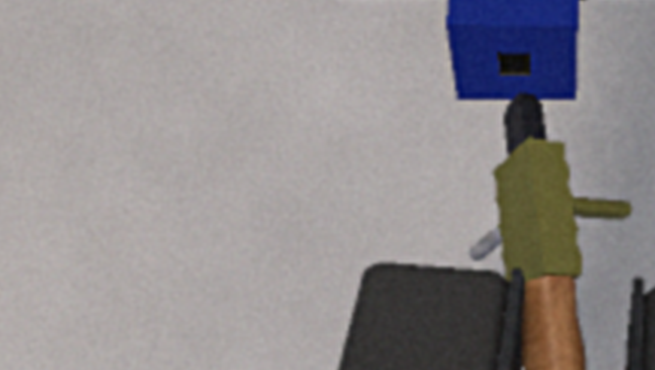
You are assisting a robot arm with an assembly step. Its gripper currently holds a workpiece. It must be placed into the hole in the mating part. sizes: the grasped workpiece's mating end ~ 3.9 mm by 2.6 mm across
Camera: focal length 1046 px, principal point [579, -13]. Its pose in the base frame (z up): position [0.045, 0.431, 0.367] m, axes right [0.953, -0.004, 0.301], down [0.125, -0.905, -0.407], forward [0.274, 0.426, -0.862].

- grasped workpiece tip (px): [521, 98]
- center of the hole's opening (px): [514, 64]
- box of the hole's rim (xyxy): [499, 53, 529, 75]
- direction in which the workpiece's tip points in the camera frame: [-0.14, -0.83, 0.54]
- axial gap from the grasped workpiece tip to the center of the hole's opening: 4.9 mm
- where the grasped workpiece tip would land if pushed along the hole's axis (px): [522, 59]

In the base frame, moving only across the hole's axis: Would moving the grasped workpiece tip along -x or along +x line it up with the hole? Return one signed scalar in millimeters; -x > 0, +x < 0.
0.6

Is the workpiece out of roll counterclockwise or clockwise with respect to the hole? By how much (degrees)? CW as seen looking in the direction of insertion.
Unclear from this view: probably between 41° clockwise and 4° clockwise. I'd look again from closer, or from another side.

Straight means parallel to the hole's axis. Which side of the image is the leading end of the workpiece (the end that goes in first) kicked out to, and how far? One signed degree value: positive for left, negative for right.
8°

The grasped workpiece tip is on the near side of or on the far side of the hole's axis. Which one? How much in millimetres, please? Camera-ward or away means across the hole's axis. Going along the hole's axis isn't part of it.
near side, 1.1 mm

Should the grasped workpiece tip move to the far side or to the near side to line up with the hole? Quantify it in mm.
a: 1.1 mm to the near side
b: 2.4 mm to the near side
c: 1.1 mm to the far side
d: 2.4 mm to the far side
c

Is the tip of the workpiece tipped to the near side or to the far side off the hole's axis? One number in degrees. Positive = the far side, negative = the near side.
-4

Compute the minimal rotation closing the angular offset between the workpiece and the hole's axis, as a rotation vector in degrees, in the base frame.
[-2, -2, -9]

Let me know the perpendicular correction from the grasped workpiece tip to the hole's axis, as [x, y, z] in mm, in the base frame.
[-0.6, -0.2, -1.2]

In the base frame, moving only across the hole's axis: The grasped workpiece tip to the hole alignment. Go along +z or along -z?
-z

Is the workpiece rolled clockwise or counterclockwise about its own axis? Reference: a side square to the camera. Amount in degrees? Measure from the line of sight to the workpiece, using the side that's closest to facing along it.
Can't tell exactly from this view: probably between 41° clockwise and 3° clockwise. A closer look or another angle would help.
